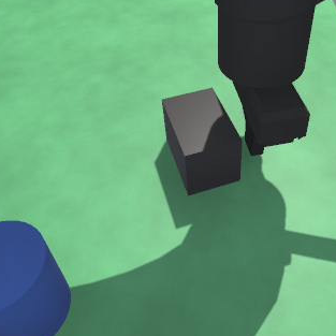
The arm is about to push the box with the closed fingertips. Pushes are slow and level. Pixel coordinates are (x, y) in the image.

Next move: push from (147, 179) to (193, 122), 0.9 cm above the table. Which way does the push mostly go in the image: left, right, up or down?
up

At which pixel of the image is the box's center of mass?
(200, 139)

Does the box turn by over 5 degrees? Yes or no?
Yes
